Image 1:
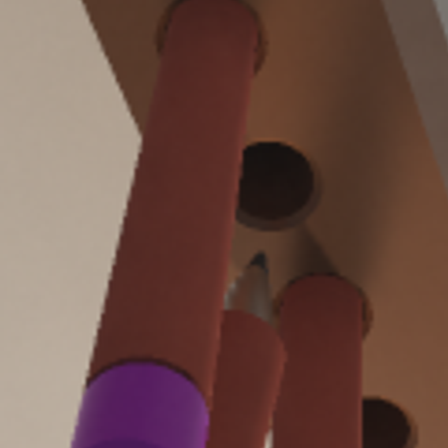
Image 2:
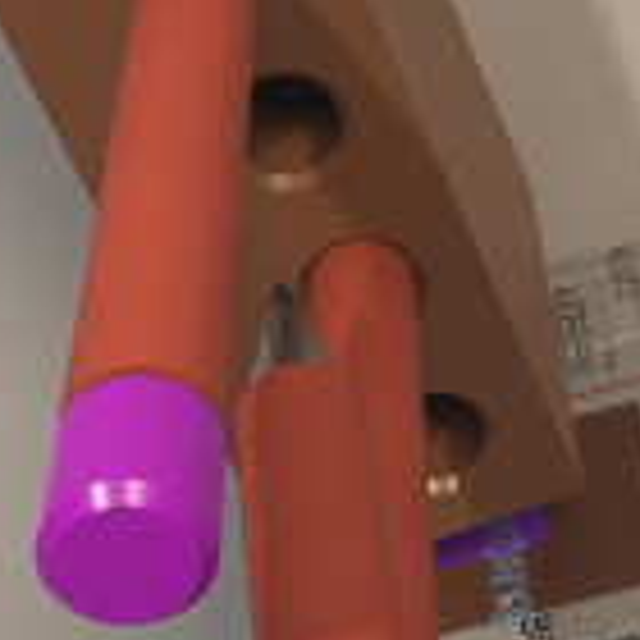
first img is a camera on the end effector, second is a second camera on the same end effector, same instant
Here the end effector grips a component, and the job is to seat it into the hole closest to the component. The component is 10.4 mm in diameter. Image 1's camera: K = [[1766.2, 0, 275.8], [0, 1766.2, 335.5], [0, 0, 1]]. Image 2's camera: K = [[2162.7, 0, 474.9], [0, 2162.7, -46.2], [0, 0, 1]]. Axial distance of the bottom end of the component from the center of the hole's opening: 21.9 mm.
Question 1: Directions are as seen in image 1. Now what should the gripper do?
Swing the component's rear end 5° to the right, pivoting on its leading end. Move the component 3 mm away from the viewer. Then push it straight in.
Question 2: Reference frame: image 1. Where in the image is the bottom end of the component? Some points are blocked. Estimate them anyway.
(261, 255)
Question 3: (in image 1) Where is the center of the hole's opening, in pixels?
(269, 185)
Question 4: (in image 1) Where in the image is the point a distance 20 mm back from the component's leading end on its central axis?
(232, 357)
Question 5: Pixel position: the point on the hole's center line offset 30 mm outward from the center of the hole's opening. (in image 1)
(255, 320)
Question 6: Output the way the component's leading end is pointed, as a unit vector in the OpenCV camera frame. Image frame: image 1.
[0.14, -0.55, 0.82]
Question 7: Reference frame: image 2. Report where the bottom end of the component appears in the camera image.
(281, 286)
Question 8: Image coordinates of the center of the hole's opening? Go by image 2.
(285, 131)
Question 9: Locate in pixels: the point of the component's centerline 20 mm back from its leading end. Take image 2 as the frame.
(300, 424)
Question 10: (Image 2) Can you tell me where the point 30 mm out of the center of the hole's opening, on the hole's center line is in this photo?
(279, 306)
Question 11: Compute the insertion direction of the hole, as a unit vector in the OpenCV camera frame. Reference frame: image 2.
[-0.06, -0.41, 0.91]
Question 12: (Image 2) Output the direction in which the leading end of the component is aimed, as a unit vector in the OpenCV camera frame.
[-0.16, -0.40, 0.90]
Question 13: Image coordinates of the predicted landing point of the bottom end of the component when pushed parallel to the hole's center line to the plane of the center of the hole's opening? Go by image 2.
(285, 160)
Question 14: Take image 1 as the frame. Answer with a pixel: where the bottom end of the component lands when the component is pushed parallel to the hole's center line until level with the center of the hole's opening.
(270, 161)
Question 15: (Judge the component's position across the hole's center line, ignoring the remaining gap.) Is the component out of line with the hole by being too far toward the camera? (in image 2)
No
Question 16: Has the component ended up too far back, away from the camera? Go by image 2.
Yes
